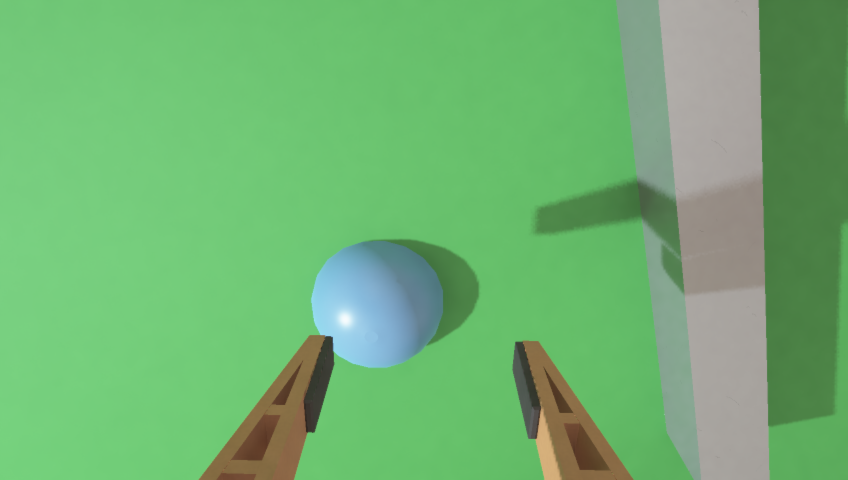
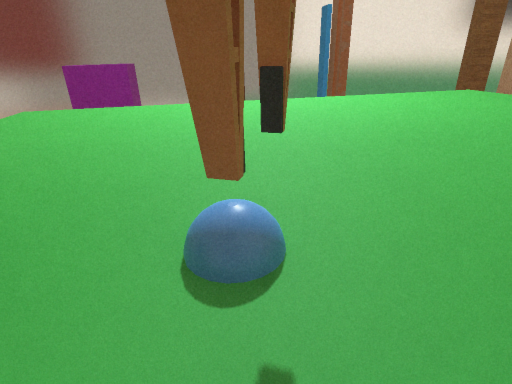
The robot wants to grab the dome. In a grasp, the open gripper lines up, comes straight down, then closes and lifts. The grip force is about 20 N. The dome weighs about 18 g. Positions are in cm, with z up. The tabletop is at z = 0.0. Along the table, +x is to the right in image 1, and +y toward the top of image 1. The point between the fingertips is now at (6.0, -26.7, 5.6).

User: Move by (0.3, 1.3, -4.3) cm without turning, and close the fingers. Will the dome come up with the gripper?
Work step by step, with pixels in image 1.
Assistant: Open fingertips: (363, 241) and (506, 245)
Their height above the table: 1.4 cm
Way in: clear.
Between the pads: nothing. They close 0.5 cm to the side of it.
Answer: No.

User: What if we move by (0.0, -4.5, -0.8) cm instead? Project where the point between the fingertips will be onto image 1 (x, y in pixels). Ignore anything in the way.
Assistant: (424, 459)

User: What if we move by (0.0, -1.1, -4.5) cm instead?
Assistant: (425, 303)

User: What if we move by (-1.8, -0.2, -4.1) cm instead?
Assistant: (371, 285)
